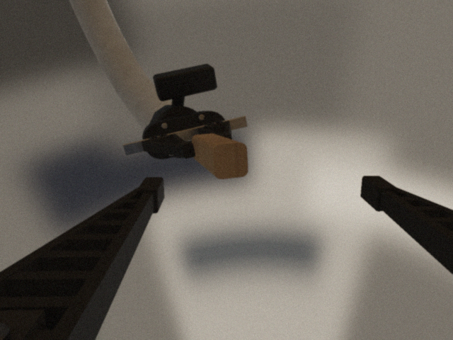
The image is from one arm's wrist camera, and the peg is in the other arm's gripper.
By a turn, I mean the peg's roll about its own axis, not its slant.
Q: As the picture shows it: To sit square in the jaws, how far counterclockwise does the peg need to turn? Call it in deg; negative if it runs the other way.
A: 9
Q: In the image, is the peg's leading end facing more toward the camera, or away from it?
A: Toward
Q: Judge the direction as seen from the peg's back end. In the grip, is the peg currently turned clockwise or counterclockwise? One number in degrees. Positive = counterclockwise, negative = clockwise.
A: 9
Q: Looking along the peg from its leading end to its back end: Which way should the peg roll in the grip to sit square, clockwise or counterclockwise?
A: Counterclockwise
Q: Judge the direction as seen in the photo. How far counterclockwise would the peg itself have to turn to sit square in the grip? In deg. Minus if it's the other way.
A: 9
